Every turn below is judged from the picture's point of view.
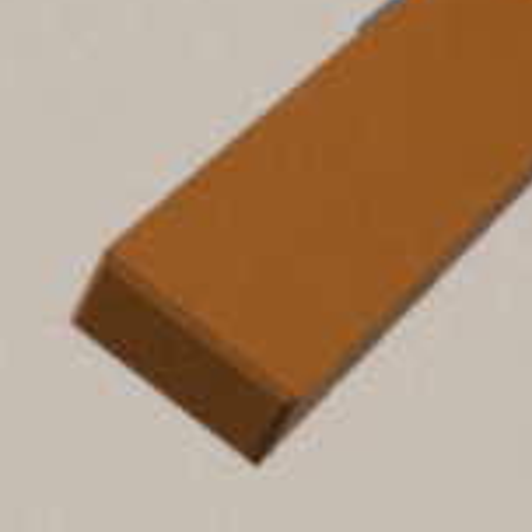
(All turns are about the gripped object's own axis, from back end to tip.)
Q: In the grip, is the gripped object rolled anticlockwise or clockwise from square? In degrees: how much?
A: 25° clockwise

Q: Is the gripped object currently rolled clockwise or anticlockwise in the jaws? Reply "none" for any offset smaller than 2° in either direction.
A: Clockwise
